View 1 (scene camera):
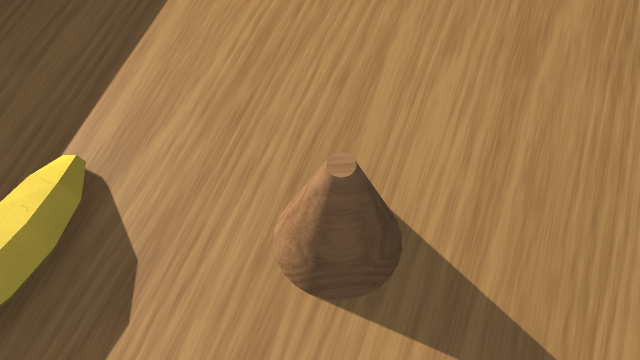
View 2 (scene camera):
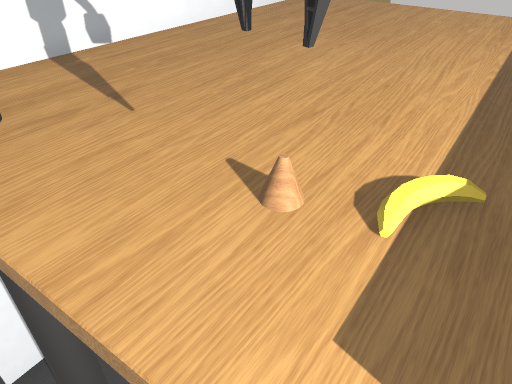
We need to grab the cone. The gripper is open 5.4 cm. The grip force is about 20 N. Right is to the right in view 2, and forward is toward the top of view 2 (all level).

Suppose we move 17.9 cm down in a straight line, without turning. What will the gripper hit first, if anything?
The table
